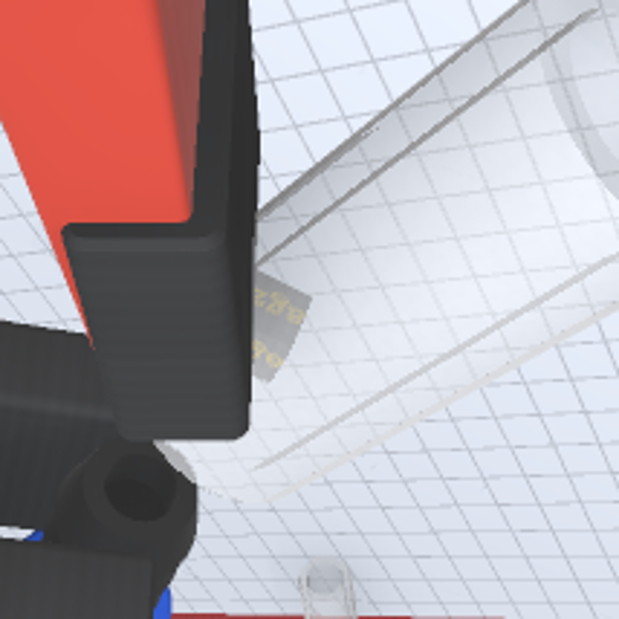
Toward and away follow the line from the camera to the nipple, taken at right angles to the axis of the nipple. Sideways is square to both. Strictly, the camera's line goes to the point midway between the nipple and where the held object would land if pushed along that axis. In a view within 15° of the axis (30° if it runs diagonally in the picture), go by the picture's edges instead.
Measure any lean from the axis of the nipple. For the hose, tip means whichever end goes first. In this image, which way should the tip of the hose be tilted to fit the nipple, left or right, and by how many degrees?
Right, 19 degrees
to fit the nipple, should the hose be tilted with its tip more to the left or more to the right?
right
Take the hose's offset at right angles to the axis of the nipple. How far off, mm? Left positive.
-2.5 mm
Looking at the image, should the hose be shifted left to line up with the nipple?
Yes
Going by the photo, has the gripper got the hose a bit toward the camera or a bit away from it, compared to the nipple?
A bit away from the camera, 2.9 mm.
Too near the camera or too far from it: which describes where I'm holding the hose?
Too far from it.
